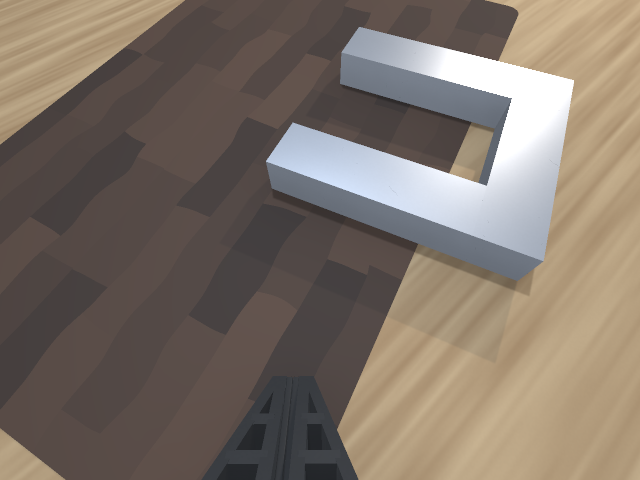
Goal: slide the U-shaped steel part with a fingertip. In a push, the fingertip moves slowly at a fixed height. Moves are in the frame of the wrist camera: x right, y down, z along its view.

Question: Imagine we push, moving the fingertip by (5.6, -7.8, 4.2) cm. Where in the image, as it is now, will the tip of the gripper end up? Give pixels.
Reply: (426, 168)

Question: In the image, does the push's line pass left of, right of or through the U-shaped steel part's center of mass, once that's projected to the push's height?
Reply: Through it

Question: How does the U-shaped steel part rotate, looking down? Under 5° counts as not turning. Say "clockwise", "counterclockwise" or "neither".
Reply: neither
